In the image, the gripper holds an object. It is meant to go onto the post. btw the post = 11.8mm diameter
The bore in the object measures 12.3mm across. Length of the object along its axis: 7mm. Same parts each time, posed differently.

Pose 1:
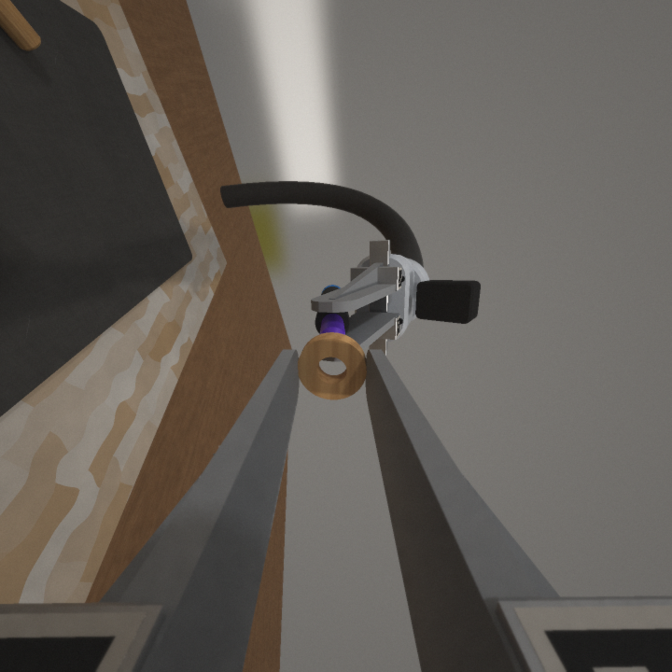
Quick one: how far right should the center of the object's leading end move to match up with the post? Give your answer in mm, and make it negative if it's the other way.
0

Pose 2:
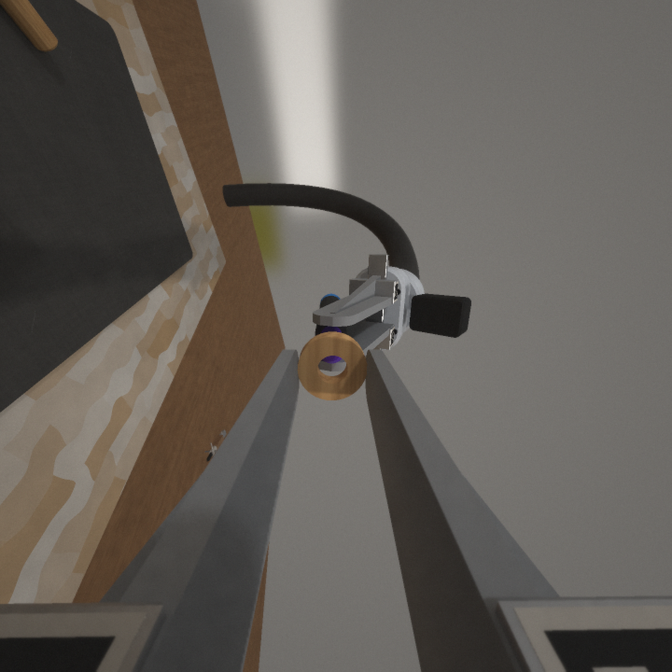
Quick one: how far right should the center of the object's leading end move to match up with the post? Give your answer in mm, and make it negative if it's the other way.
0

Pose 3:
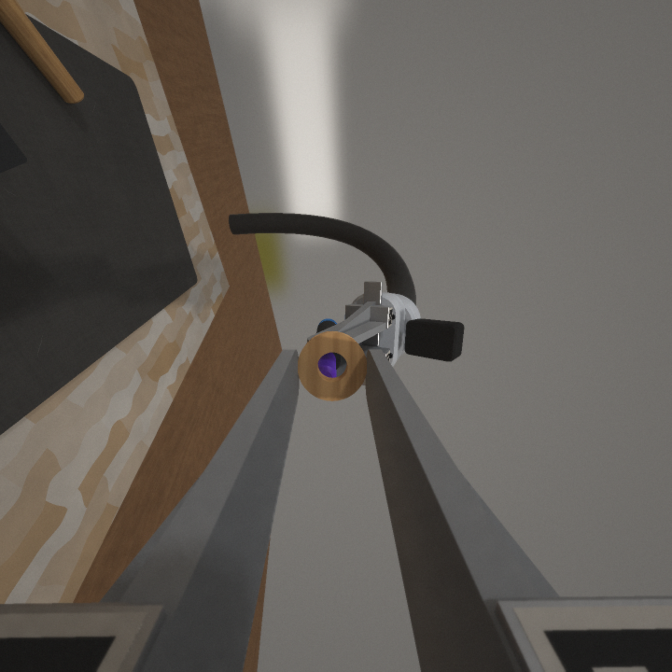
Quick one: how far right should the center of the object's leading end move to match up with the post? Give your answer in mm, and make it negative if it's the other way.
-3

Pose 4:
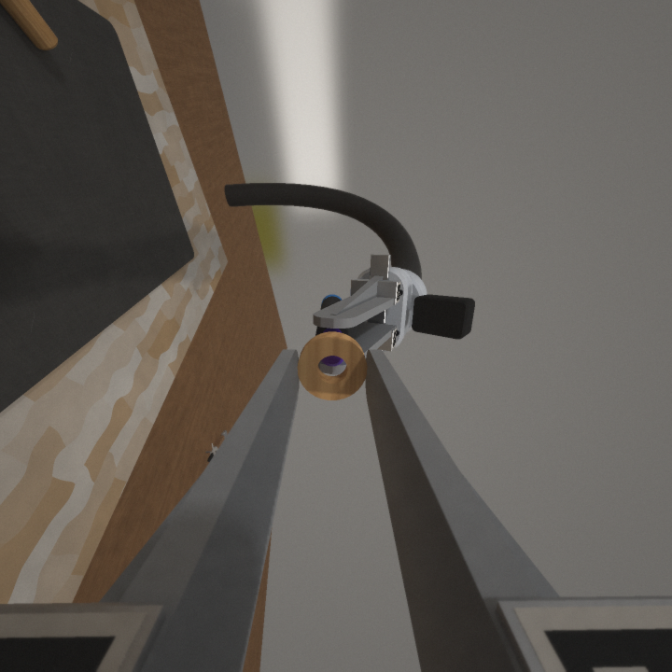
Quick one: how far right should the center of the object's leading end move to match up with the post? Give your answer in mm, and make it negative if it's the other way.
0

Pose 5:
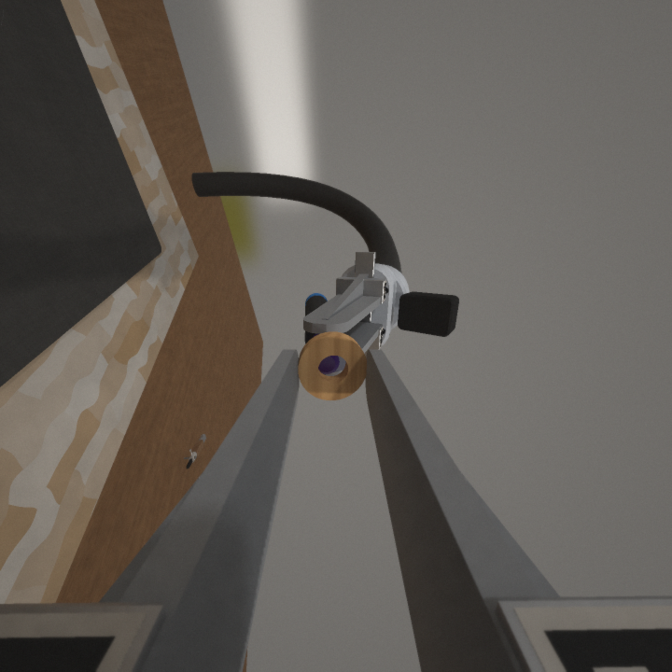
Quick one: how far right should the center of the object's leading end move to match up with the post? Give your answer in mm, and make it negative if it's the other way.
-2

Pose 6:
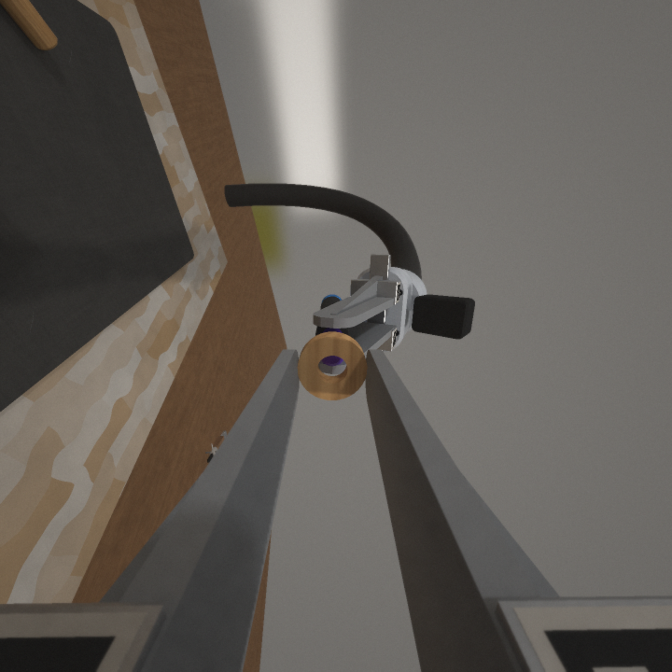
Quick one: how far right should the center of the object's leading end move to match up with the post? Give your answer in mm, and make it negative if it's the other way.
0

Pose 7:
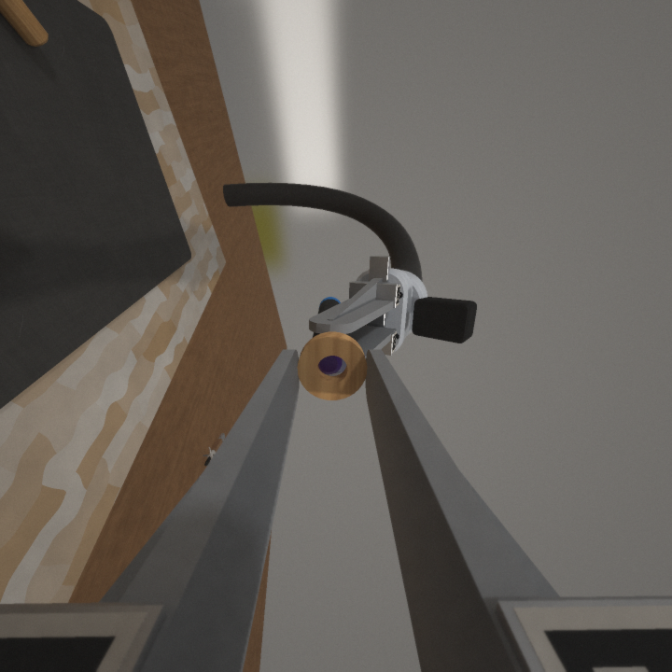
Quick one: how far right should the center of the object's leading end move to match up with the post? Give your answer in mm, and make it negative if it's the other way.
-2

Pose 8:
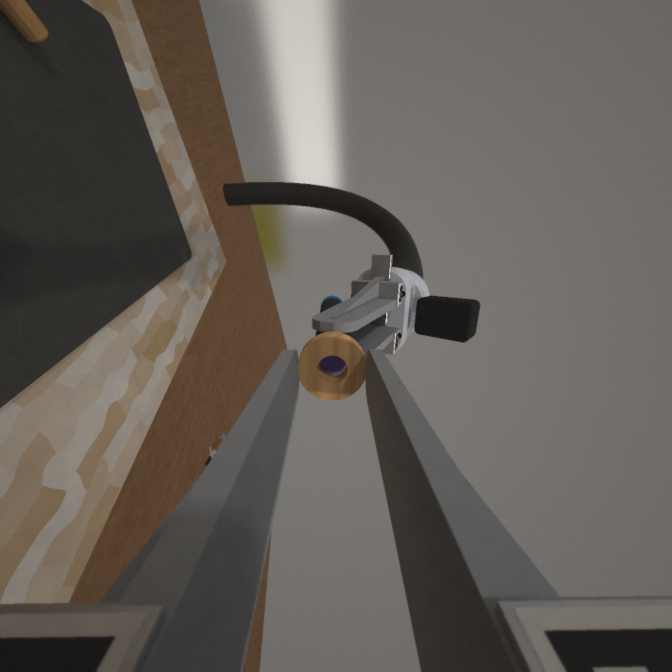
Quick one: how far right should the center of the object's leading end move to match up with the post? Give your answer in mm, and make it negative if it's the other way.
0
